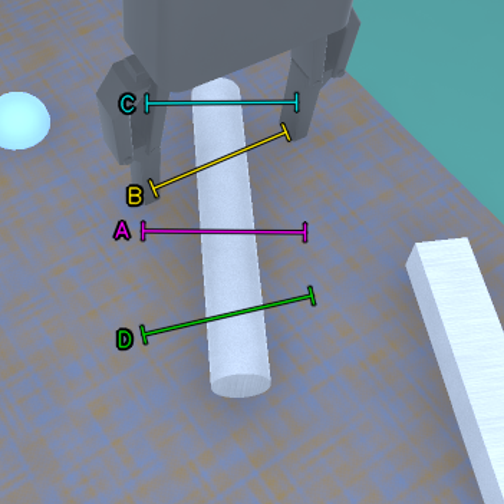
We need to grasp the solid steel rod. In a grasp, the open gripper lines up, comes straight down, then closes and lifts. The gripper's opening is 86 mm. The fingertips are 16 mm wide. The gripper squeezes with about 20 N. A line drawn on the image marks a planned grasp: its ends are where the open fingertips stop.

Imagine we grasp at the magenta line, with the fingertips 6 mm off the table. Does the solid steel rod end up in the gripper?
Yes.
